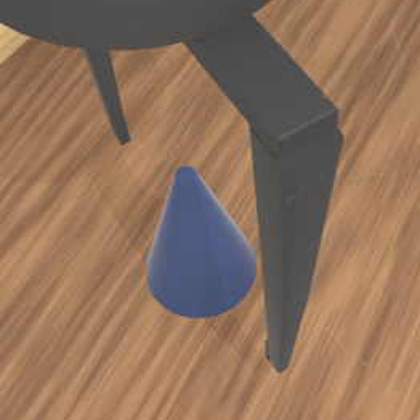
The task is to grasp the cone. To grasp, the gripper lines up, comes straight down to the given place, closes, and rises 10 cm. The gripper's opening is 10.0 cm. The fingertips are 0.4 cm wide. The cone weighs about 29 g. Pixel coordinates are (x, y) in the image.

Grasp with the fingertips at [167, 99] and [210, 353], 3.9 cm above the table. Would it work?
Yes
